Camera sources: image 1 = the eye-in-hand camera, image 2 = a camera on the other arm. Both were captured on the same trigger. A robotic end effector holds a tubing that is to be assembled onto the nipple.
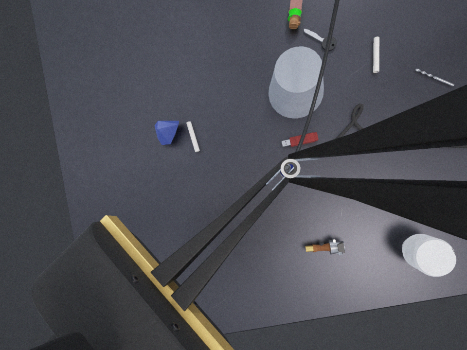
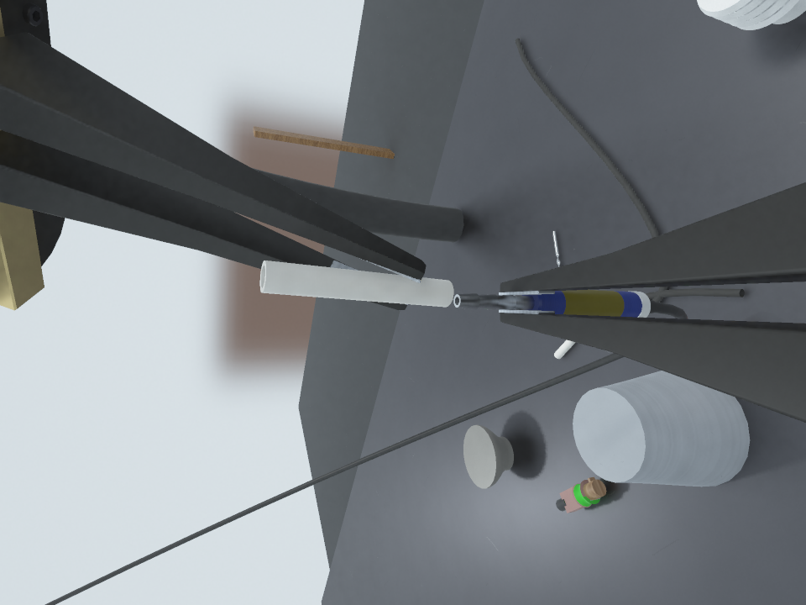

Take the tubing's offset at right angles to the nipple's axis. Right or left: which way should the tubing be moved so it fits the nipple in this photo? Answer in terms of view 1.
left
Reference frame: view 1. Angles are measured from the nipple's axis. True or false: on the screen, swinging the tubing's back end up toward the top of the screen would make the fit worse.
False
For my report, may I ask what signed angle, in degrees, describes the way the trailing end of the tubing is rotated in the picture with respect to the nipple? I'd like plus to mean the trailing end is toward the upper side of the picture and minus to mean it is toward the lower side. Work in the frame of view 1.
-4°
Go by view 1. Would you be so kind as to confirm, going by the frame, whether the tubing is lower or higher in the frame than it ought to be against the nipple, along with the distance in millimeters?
Lower, 1.2 mm
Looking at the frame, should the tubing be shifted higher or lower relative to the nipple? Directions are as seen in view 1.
Higher
